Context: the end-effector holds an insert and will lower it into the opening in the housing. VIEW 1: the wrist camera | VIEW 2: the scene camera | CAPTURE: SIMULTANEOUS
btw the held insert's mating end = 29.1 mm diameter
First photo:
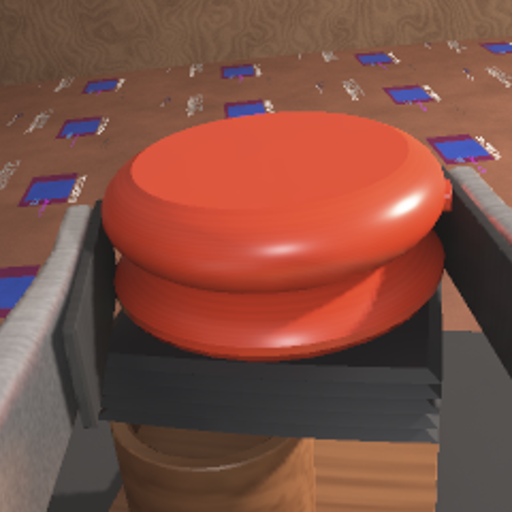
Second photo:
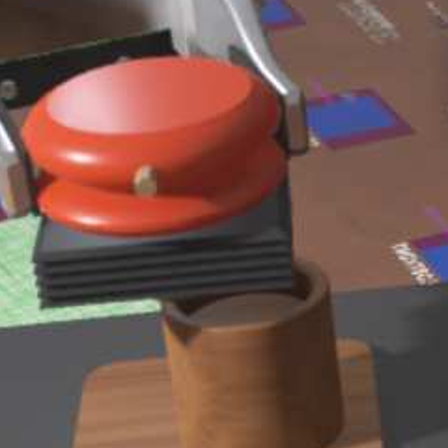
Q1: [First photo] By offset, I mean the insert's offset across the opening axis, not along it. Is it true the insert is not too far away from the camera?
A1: Yes

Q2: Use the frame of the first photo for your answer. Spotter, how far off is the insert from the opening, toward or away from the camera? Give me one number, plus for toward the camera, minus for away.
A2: +3.4 mm

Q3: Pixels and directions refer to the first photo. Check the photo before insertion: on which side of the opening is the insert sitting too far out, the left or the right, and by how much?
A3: The right, 15.4 mm

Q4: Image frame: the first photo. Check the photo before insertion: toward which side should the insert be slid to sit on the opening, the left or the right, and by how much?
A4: The left, 15.4 mm
